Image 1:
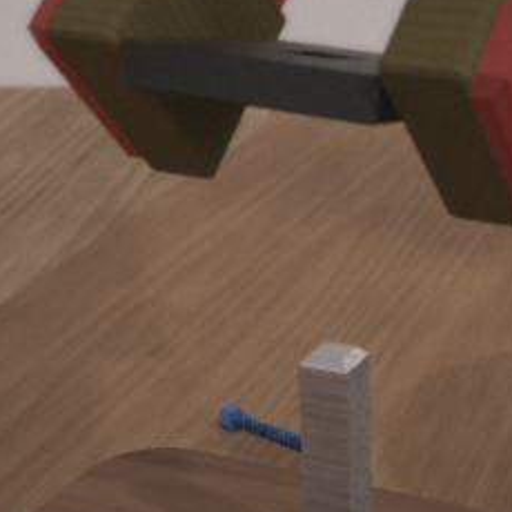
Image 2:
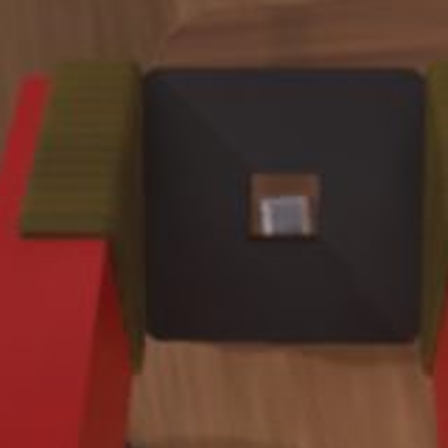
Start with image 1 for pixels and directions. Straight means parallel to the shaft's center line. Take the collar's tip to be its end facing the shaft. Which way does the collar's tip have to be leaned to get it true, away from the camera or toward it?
Away
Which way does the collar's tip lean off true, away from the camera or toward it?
Toward
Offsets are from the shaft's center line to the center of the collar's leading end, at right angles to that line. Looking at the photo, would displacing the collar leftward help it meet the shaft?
No
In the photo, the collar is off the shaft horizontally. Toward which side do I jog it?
The right side
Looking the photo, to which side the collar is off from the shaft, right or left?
Left
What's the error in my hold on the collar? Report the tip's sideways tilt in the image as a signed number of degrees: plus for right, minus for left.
-6.5°
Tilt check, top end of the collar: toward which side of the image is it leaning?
Right
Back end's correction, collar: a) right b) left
b
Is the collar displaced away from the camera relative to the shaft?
No
